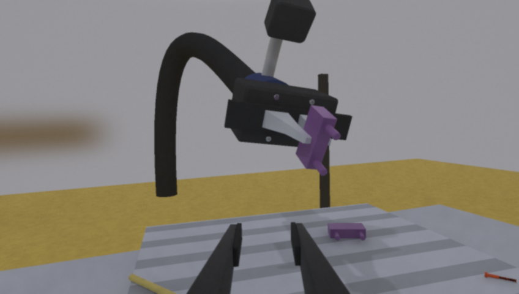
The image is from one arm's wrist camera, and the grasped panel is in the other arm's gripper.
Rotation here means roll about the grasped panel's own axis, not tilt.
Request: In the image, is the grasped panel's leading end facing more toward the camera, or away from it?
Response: Toward
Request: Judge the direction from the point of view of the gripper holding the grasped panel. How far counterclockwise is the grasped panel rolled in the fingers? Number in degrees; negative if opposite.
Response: 1
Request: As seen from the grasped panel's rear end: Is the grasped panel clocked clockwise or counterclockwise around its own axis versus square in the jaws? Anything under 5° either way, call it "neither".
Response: neither
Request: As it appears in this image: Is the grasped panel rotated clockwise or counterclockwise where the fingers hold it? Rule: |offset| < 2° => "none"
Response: none
